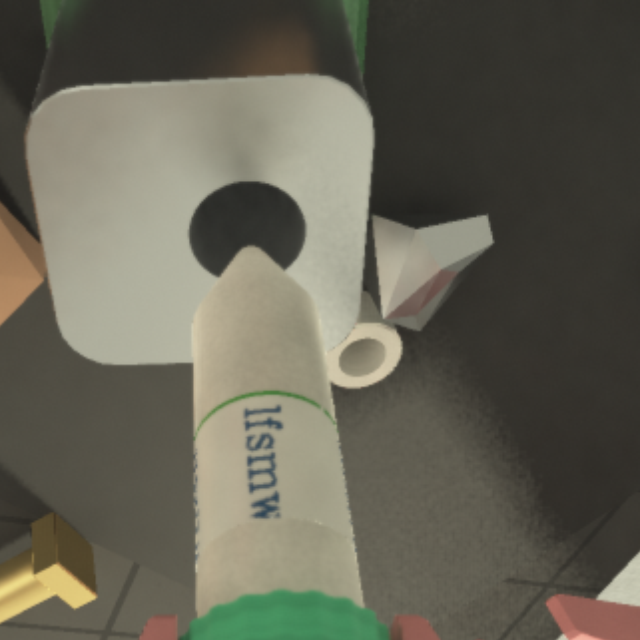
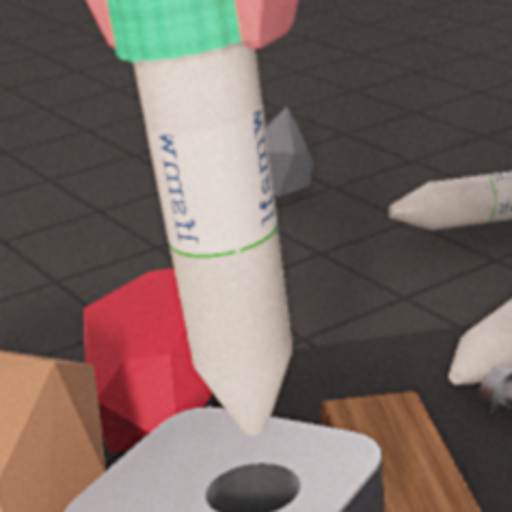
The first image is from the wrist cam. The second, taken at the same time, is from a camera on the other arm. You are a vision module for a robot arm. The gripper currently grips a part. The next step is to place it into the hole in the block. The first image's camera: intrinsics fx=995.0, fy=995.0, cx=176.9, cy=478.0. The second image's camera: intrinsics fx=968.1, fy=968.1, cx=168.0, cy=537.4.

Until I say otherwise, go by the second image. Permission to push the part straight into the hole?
No. Swing the part's back end 3 deg away from the viewer, pivoting on its tip. Shift the part 0.23 cm to the left and 0.28 cm toward the viewer. Then push it straight in.
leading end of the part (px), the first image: (250, 258)
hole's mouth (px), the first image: (247, 234)
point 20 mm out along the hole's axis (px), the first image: (250, 302)
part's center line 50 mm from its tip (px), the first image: (269, 490)
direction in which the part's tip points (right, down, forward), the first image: [0.00, -0.74, 0.67]
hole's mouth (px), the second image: (252, 489)
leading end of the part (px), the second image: (254, 428)
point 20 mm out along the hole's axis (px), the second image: (239, 407)
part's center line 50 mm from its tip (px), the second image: (215, 188)
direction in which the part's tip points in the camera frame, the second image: [0.19, 0.76, 0.62]
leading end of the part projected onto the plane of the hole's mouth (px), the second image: (262, 480)
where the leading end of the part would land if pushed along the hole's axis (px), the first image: (248, 216)
